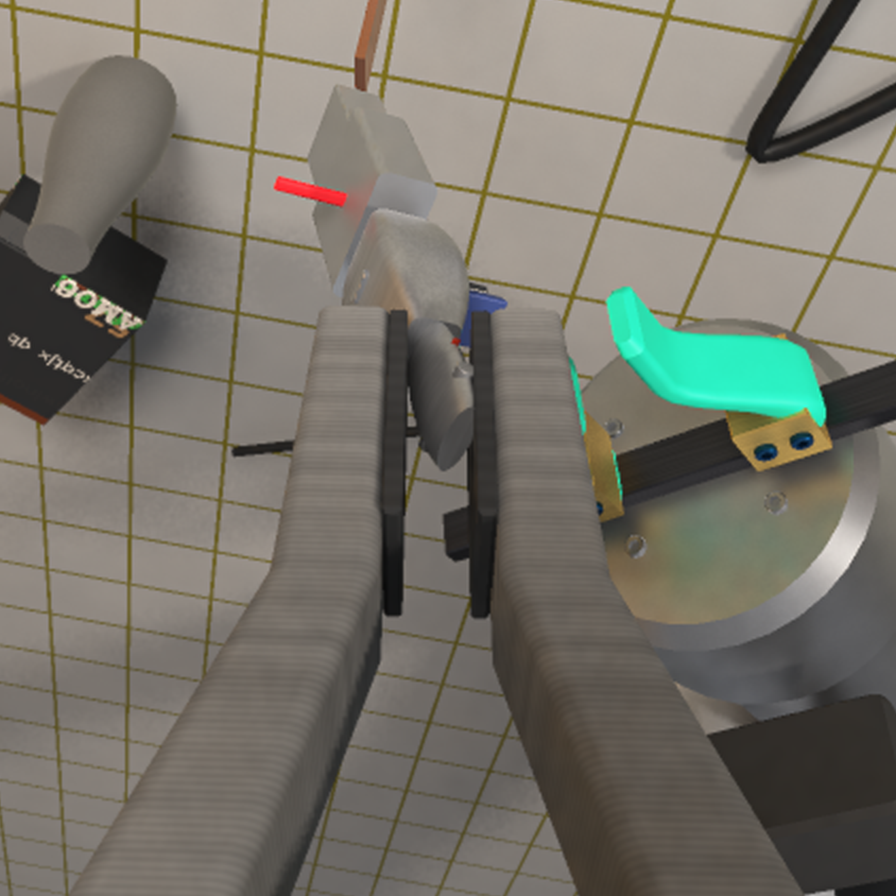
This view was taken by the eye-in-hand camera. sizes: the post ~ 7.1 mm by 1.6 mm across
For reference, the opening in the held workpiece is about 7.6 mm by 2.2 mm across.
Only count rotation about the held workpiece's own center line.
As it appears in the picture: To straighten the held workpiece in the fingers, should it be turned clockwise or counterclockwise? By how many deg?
21° counterclockwise
